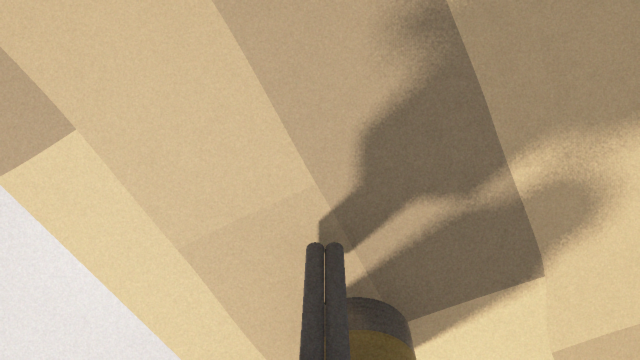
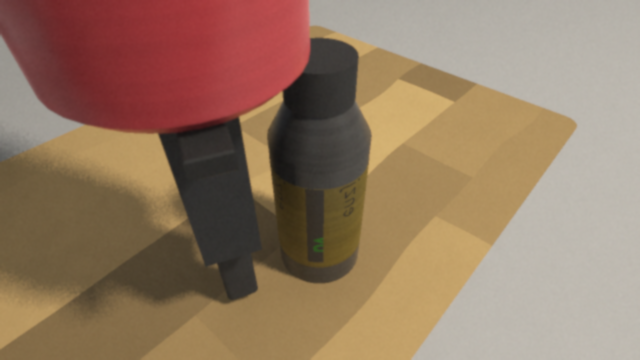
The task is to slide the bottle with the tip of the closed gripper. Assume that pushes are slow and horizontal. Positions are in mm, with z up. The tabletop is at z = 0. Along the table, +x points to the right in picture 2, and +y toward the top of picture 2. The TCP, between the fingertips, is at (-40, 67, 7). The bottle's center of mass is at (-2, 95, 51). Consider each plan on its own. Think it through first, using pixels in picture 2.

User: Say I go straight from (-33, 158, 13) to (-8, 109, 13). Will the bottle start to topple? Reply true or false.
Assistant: Center of mass: (319, 184)
Path: (272, 158) to (308, 215)
The push is 13 mm up, and the edge of the base is 22 mm past the center of mass.
Tipping takes table friction over about 1.7, and most tables have less.
Answer: false

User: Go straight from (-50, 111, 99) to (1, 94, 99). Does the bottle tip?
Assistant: Center of mass: (319, 184)
Path: (202, 73) to (326, 95)
The push is 99 mm up, and the edge of the base is 22 mm past the center of mass.
Tipping takes table friction over about 0.2, and most tables have more.
Answer: Yes.

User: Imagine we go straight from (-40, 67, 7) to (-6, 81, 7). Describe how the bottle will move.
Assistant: Center of mass: (319, 184)
Path: (241, 286) to (312, 263)
The push is 7 mm up, and the edge of the base is 22 mm past the center of mass.
Tipping takes table friction over about 3.1, and most tables have less.
Answer: It slides along, and stays upright.

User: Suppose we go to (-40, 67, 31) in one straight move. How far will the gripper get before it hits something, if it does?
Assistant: Path of the gripper's tip: (241, 286) to (233, 258)
Height above the table: 7 mm to 31 mm
Nothing is in the way.
Answer: All the way

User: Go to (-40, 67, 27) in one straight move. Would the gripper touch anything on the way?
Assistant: Path of the gripper's tip: (241, 286) to (235, 264)
Height above the table: 7 mm to 27 mm
Nothing is in the way.
Answer: No

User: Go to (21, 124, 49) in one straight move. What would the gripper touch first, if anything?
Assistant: Path of the gripper's tip: (241, 286) to (363, 147)
Height above the table: 7 mm to 49 mm
After 16 mm, a finger hits the bottle at (274, 181).
Answer: The bottle
